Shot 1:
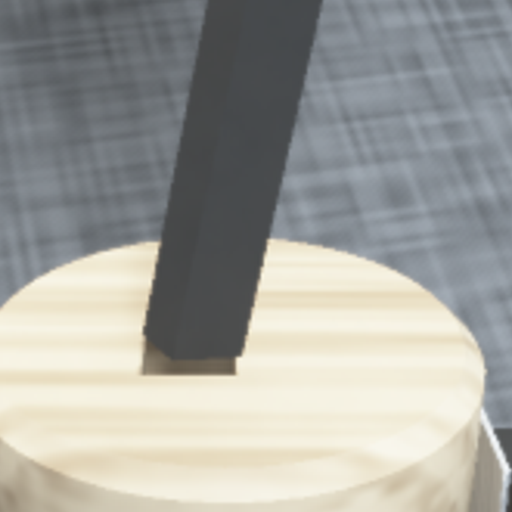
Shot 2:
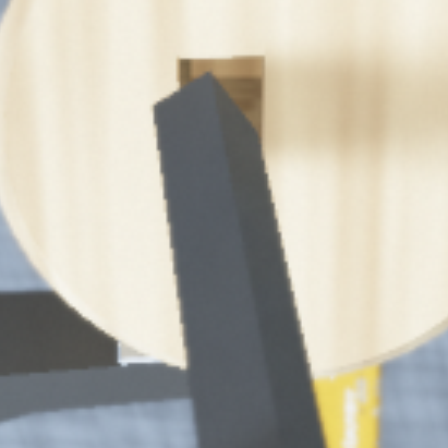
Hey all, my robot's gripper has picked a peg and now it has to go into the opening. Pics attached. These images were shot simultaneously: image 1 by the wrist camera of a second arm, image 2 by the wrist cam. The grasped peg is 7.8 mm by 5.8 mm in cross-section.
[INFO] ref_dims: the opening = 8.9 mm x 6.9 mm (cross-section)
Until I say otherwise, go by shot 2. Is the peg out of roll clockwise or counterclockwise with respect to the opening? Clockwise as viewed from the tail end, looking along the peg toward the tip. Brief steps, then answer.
Across its tip, its midline runs from x=177, y=135 to x=234, y=102
Matched to the opening, that would run from x=171, y=121 to x=239, y=116
So it's rolled about 32° counterclockwise
Answer: Counterclockwise
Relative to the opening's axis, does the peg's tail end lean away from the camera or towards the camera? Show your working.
If it were straight, the peg would be seen about 23° from end-on
It's seen about 34° from end-on
Its tail end leans 34 - 23 = 11° away from the camera, so its tip points towards the camera
Answer: Away
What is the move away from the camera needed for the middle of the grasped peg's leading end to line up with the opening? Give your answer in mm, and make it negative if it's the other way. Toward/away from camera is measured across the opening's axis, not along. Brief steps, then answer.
Shot 2: tip at x=205, y=119, opening at x=221, y=107
Shot 1: tip at x=192, y=346, opening at x=189, y=355
Let g be the gap along the axis, d the offset away from shot 2's camera, and s the offset to the right in shot 2
s ≈ -1.2 mm
In shot 2 it looks 1.1 mm out along the axis: 0.38 g + 0.92 d + 0.01 s = 1.1
In shot 1 it looks 0.9 mm out along the axis: 0.87 g - 0.06 d + 0.48 s = 0.9
Solving: g = 1.7 mm, d = 0.5 mm
Answer: -0.5
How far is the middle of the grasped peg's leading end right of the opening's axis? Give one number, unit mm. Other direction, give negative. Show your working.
Tip at x=205, y=119, opening at x=221, y=107
Gap along the axis ≈ 1.7 mm
Pushed straight in, it lands at x=206, y=111
Its miss has a component of 14.5 px left
Scale that way ≈ 11.64 px/mm
Offset = 14.5 / 11.64 = 1.2 mm
Answer: -1.2
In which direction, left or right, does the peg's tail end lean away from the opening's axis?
Right
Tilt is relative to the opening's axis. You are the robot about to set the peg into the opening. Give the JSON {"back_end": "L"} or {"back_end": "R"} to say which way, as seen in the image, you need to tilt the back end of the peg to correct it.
{"back_end": "L"}
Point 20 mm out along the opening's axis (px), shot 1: x=187, y=158
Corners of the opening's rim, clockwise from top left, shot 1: x=144, y=338, x=235, y=338, x=235, y=374, x=140, y=373
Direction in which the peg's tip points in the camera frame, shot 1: [-0.20, 0.92, 0.34]
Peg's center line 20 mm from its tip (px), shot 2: x=232, y=267
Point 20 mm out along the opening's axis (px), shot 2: x=214, y=210
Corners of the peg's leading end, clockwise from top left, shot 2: x=151, y=105, x=209, y=70, x=258, y=132, x=201, y=165
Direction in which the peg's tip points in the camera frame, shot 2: [-0.10, -0.60, 0.79]
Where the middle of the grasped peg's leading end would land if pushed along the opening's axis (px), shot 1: x=192, y=362
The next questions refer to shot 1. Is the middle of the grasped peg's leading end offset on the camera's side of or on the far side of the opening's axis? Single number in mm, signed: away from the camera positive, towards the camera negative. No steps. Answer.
-1.3
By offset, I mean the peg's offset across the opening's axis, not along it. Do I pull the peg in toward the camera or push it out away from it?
Push it out away from the camera, 1.3 mm.
